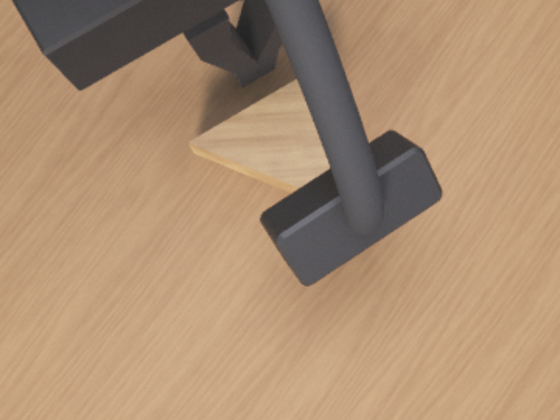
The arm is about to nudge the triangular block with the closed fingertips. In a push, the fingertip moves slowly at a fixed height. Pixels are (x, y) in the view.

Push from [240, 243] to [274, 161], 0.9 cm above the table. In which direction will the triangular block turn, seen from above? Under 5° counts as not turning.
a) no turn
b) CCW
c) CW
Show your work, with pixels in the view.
In the view, it goes mostly up.
The center of mass is at [281, 141].
The push's line passes through the center of mass.
Pushing up, through the center of mass, slides it with almost no turn.
Answer: a
